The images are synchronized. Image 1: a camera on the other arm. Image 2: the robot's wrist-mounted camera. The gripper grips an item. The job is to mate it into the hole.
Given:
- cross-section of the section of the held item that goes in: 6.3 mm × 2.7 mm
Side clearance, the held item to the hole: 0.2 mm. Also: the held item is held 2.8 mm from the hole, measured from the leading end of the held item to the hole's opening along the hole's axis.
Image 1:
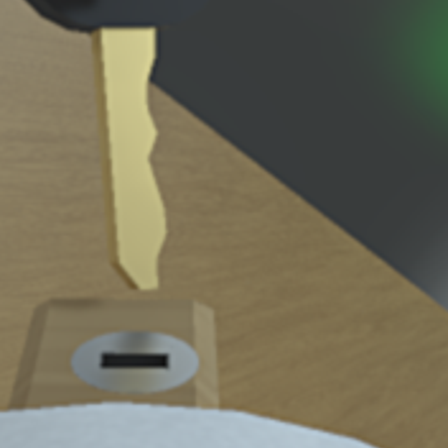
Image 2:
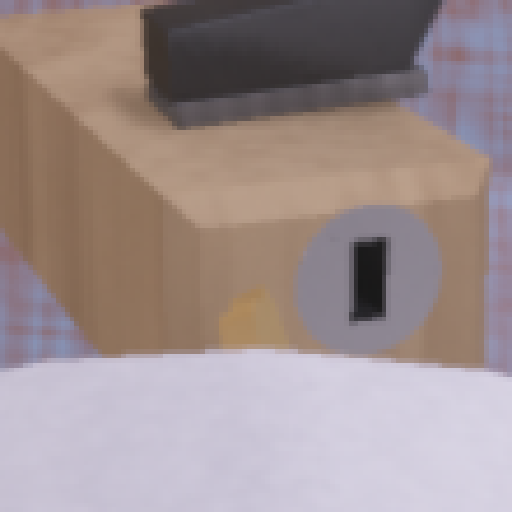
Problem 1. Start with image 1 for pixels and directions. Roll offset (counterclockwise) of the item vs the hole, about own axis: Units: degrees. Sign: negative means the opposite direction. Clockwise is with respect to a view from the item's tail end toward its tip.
28
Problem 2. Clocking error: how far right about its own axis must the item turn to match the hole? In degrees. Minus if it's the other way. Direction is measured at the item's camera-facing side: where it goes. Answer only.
-28
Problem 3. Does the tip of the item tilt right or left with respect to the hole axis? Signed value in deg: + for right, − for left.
4
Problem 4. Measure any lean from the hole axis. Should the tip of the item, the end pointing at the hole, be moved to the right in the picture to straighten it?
No
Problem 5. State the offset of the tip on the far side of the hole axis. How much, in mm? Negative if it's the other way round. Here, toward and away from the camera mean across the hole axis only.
10.5
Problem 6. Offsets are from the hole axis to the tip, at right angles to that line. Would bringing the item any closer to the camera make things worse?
No
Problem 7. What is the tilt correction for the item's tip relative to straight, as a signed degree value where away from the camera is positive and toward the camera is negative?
+21°
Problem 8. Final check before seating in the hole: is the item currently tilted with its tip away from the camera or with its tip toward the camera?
It is tilted with its tip 21° toward the camera.
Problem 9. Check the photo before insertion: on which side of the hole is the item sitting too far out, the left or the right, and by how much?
The right, 0.9 mm
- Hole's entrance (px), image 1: (134, 361)
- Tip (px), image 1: (143, 288)
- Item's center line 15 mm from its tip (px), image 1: (132, 143)
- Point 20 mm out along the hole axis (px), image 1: (133, 163)
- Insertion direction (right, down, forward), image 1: [0.03, 0.92, 0.39]
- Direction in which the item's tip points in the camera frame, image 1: [0.08, 1.00, 0.02]
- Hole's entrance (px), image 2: (368, 280)
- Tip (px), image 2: (253, 302)
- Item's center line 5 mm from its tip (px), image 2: (252, 332)
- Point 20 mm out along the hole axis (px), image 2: (486, 374)
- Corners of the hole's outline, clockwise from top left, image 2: (350, 241), (387, 236), (386, 318), (349, 323)
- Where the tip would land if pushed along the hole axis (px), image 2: (240, 289)
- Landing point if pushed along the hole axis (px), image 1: (143, 312)
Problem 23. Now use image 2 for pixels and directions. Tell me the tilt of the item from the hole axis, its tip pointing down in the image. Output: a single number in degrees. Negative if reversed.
-5
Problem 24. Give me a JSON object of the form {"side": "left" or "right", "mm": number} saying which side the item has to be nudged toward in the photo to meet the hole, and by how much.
{"side": "right", "mm": 10.5}
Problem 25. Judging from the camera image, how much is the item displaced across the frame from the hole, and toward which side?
10.5 mm toward the left
